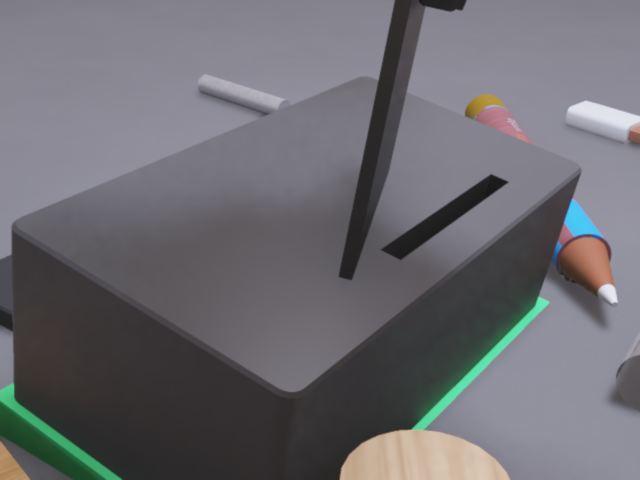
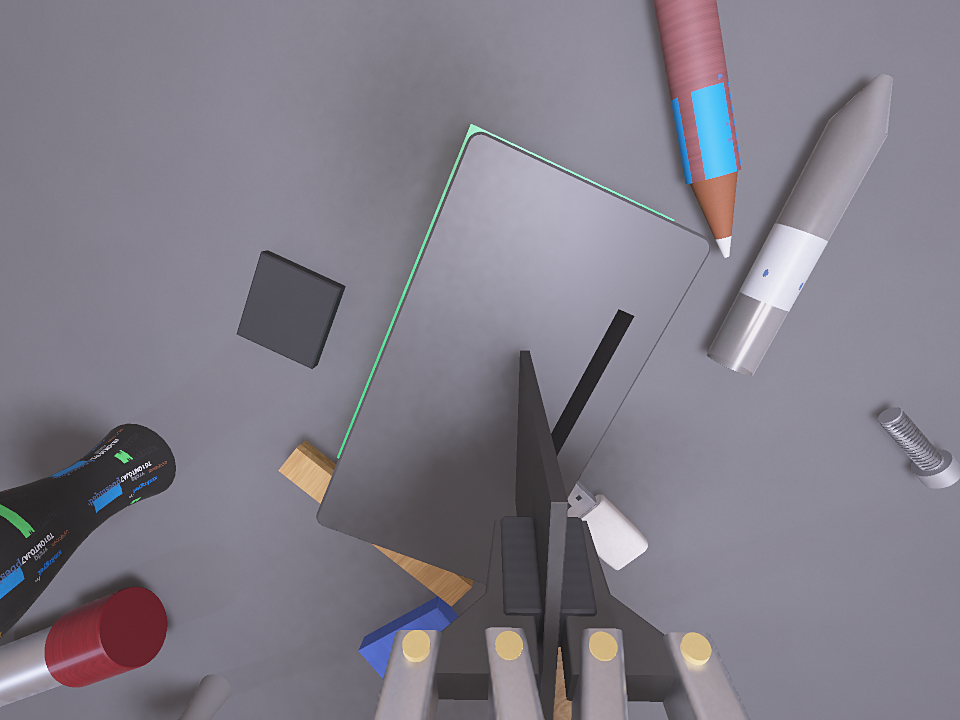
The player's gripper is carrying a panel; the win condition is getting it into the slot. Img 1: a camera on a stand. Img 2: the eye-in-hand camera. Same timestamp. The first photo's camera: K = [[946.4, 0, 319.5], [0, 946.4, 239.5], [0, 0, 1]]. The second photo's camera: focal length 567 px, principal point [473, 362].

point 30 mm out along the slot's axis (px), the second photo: [605, 441]
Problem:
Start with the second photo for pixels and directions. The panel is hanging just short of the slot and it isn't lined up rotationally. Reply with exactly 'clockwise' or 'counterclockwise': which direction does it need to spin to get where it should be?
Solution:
clockwise
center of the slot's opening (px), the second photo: [583, 391]
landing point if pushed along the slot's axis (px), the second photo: [521, 428]
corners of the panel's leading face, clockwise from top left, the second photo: [519, 350], [529, 350], [523, 500], [515, 499]
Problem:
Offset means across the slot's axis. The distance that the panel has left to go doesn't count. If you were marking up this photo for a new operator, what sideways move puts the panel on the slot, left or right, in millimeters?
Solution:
Right, 19.8 mm
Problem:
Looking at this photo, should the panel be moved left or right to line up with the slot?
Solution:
It should be moved right.
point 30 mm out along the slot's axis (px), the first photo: [483, 87]
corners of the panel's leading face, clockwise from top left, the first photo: [377, 168], [388, 171], [351, 281], [338, 277]
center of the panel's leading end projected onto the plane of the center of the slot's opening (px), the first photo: [366, 219]
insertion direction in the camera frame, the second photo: [0.01, -0.34, 0.94]
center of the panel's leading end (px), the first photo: [366, 219]
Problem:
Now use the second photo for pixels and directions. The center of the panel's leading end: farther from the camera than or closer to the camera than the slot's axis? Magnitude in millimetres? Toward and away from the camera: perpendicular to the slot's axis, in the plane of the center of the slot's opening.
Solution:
6.3 mm farther
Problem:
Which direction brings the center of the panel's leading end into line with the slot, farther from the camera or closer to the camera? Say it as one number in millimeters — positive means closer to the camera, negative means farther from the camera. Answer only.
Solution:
+6.3
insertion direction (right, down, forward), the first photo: [-0.16, 0.84, 0.52]
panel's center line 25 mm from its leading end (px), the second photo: [528, 474]
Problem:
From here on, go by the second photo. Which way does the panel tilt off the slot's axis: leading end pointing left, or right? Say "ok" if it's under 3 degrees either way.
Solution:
ok
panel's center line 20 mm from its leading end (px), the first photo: [384, 134]
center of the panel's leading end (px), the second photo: [521, 428]
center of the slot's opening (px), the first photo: [450, 212]
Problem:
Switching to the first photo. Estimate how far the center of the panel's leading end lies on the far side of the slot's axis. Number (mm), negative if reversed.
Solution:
-11.6
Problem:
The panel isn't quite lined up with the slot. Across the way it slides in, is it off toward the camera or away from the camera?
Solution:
toward
